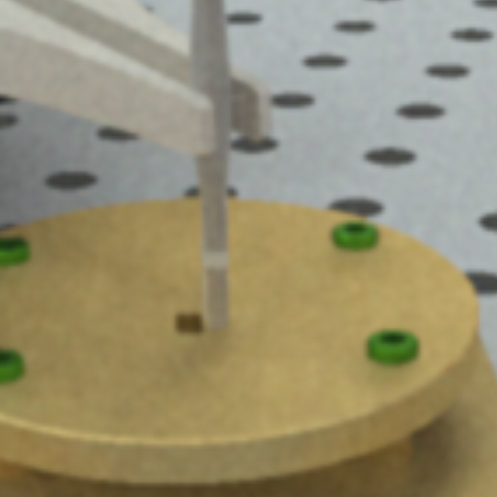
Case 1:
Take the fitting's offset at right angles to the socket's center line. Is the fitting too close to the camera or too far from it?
Too close
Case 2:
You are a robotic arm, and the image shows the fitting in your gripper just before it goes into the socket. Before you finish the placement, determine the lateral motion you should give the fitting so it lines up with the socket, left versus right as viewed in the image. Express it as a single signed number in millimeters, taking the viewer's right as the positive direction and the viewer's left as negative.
-3.4 mm
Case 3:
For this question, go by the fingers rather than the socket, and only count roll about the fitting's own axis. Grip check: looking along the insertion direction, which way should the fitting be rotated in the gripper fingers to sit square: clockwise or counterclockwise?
Counterclockwise
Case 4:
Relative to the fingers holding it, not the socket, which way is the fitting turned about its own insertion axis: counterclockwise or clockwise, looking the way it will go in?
Clockwise
